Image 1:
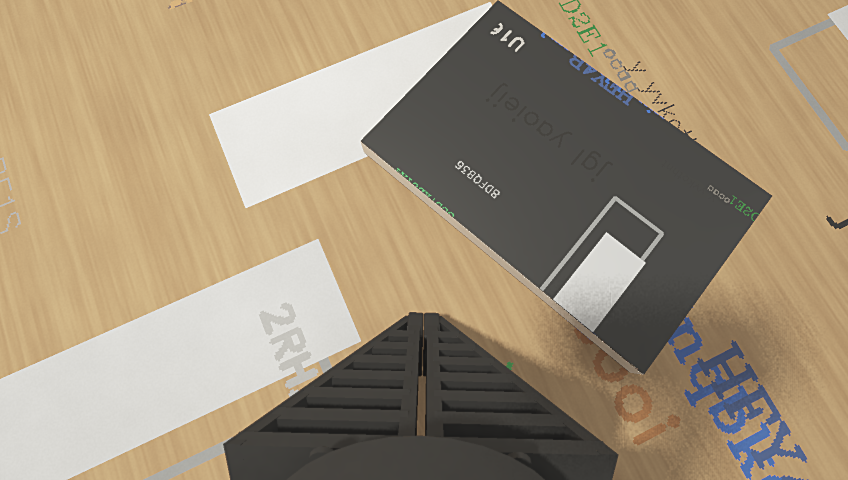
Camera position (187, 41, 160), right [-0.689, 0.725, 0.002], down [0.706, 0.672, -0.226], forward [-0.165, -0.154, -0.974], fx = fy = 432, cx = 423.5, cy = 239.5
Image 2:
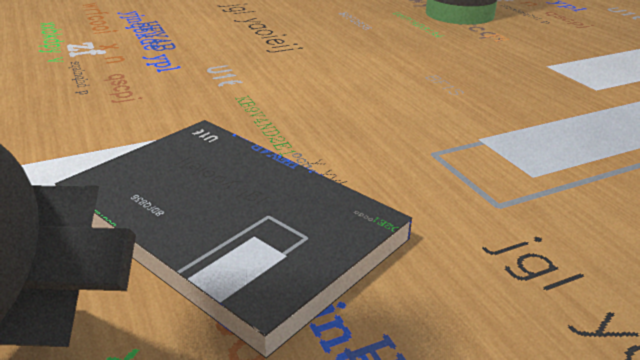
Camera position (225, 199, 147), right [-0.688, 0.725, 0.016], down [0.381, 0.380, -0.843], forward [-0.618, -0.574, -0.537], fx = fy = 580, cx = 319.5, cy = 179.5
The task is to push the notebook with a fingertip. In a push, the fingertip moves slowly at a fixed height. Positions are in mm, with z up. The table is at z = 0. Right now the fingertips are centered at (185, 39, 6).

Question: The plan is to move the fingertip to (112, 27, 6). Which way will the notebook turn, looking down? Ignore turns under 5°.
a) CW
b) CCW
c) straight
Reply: a

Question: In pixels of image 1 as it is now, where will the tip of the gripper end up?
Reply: (532, 167)

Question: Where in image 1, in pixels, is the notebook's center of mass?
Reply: (559, 173)

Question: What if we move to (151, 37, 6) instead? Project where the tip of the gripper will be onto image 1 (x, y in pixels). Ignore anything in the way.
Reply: (484, 258)
